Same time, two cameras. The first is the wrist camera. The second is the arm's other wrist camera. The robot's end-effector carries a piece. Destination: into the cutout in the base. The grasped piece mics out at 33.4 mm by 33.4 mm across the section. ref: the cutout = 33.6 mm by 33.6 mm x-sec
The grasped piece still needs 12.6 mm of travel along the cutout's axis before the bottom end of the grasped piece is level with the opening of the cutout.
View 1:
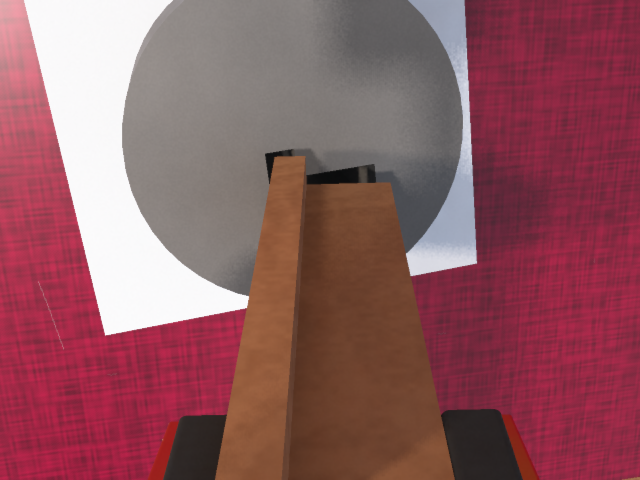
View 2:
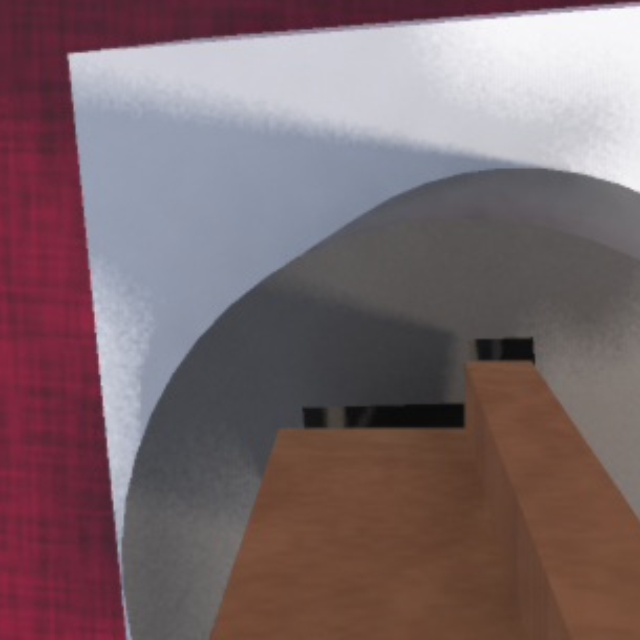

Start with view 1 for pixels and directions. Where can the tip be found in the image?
(334, 208)

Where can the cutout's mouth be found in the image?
(325, 197)

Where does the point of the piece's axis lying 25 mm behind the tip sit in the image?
(334, 244)

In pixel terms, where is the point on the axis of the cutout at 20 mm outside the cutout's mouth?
(339, 215)

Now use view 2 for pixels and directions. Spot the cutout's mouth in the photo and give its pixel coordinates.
(423, 460)

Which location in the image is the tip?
(405, 488)

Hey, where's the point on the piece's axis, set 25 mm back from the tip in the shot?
(409, 535)

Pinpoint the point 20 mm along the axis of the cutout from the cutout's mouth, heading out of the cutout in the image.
(394, 506)

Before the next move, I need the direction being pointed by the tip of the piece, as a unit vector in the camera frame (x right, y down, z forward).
[0.00, 0.00, 1.00]

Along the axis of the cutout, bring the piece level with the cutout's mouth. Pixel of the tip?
(422, 459)

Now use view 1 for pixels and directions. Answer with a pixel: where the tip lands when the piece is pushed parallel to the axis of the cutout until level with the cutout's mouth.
(325, 197)

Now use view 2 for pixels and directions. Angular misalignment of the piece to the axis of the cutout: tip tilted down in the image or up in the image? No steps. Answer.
down

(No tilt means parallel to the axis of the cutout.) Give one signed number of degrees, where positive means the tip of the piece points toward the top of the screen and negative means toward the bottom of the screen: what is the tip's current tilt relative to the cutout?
-6

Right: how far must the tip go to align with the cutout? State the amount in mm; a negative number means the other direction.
0

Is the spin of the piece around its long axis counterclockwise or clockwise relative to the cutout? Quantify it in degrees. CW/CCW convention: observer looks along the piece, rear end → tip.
4° clockwise

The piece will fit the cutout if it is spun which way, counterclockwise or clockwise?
counterclockwise
